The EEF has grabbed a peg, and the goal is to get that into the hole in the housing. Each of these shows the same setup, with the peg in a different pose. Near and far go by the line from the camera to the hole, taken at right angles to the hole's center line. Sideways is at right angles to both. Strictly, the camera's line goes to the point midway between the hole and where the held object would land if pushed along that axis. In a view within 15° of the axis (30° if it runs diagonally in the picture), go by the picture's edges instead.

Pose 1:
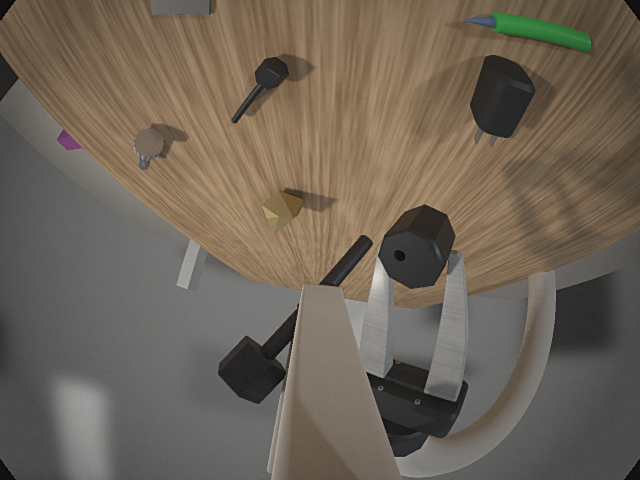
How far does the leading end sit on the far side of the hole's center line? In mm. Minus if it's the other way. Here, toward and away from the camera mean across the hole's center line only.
-15
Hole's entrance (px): (399, 255)
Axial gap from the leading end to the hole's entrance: 25 mm

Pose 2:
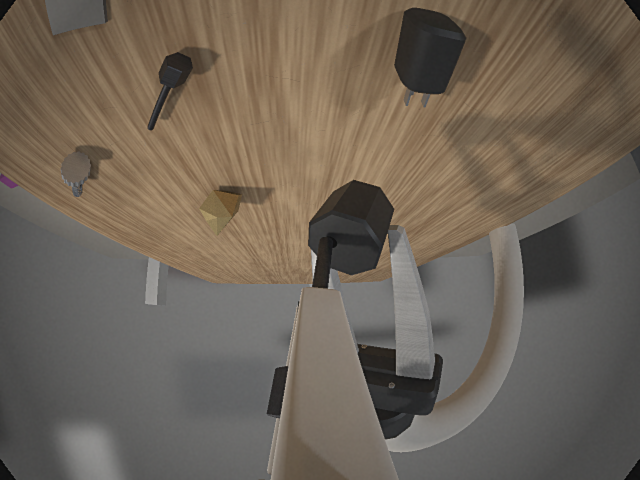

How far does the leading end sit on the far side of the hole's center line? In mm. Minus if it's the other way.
-2
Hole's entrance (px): (330, 242)
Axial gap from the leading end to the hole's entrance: 3 mm

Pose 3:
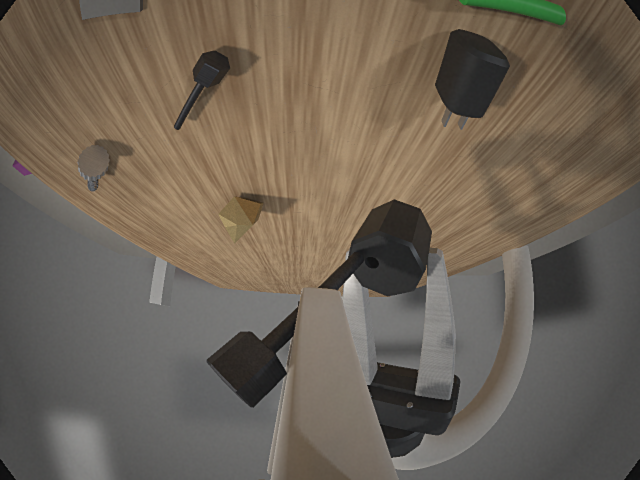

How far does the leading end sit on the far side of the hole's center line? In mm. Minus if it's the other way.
0
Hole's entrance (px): (371, 262)
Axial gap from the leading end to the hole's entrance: 2 mm

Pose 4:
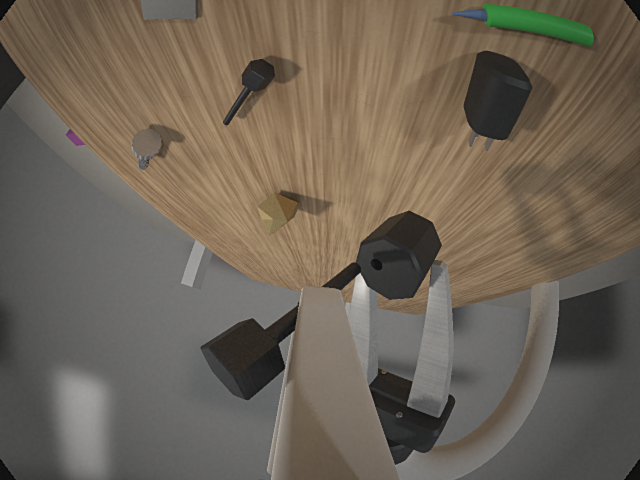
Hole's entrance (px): (376, 264)
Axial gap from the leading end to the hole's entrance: 11 mm

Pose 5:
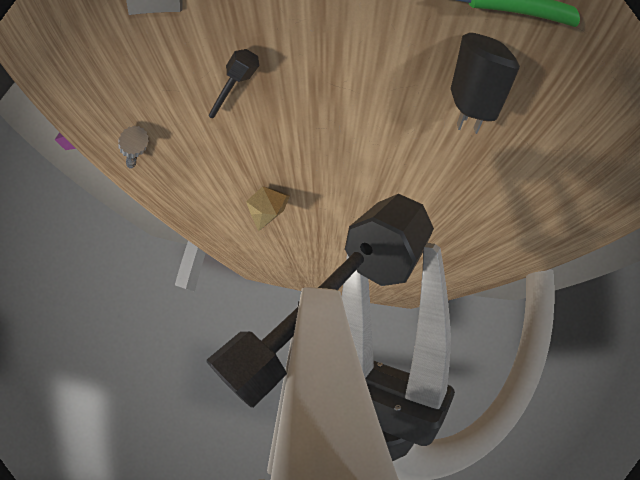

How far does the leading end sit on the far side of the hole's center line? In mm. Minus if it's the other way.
0
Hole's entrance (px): (366, 248)
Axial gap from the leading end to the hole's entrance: 8 mm

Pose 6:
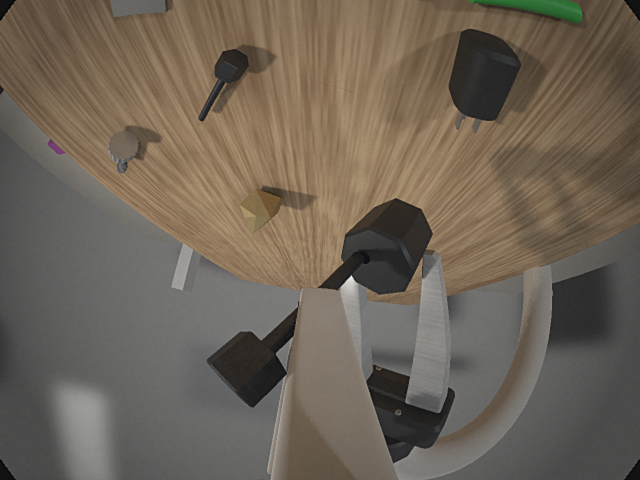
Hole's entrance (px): (363, 257)
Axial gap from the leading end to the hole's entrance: 2 mm
